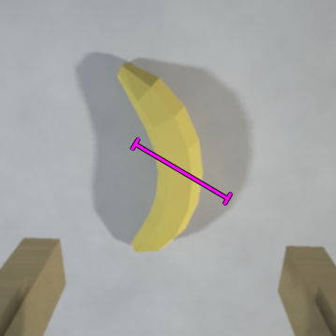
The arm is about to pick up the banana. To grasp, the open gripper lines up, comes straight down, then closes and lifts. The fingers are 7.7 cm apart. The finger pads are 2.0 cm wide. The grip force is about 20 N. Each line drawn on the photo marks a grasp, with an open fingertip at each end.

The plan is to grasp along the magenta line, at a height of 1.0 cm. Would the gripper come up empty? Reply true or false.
false
